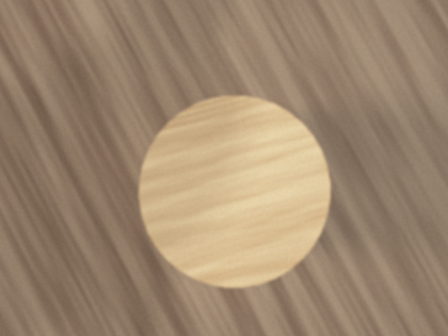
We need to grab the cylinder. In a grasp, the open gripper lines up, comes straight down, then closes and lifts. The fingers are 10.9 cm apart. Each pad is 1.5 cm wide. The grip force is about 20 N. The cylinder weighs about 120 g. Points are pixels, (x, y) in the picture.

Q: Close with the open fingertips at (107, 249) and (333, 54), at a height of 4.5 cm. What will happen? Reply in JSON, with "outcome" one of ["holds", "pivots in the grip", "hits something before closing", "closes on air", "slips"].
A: {"outcome": "holds"}
